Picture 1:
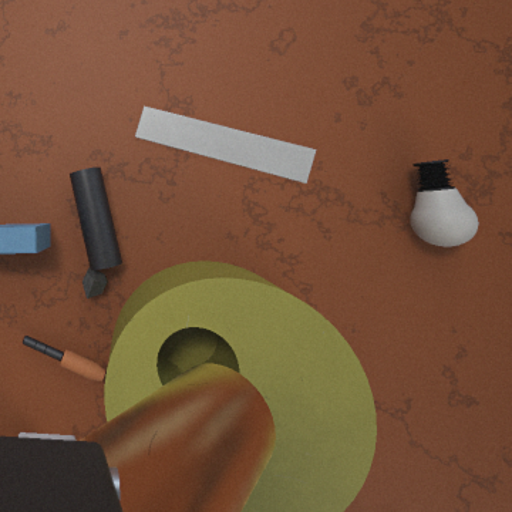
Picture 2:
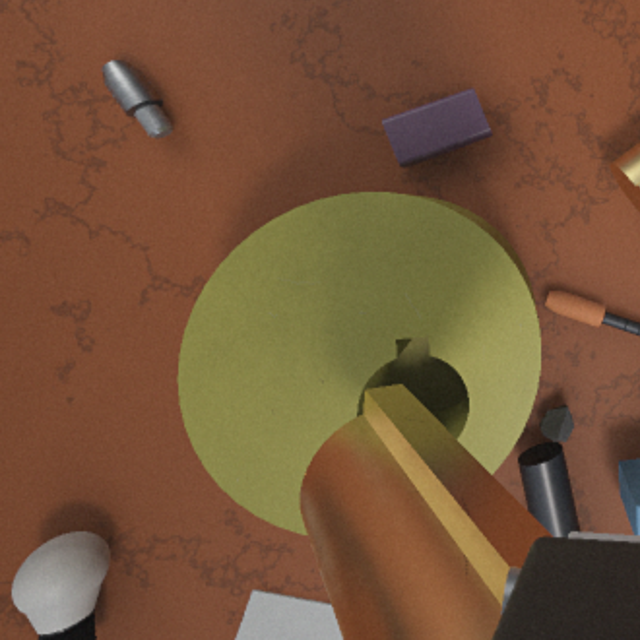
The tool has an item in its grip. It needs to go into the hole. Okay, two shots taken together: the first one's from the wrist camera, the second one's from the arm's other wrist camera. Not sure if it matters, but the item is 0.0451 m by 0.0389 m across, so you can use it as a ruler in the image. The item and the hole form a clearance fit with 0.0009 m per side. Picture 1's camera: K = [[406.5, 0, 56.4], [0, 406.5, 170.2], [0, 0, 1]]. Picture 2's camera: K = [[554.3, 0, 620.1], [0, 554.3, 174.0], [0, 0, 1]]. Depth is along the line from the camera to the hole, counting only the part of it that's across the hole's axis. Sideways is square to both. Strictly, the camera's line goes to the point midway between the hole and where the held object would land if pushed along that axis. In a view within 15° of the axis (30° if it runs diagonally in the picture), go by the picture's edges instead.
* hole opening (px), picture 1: [197, 367]
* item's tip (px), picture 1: [220, 417]
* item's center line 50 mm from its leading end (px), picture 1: [166, 474]
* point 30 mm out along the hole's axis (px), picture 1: [207, 394]
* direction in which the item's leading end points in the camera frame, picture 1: [0.63, 0.13, 0.77]
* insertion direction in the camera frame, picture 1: [0.19, 0.08, 0.98]
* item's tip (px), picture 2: [376, 476]
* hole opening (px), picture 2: [414, 408]
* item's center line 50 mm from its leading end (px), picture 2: [439, 577]
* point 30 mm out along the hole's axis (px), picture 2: [397, 441]
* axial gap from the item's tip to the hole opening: 51.5 mm
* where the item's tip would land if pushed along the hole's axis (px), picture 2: [410, 412]
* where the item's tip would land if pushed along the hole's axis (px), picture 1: [200, 365]
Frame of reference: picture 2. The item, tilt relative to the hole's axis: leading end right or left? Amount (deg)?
left, 27°
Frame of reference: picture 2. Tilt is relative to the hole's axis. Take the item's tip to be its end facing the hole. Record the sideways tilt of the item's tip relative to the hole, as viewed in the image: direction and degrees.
Left, 27°
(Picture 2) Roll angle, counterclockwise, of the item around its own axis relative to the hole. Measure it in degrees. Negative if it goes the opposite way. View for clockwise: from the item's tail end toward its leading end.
-6
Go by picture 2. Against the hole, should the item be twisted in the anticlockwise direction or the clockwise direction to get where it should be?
anticlockwise
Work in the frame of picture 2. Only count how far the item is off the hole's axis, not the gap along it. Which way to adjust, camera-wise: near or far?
Near.
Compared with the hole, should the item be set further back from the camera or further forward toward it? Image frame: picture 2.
Further forward
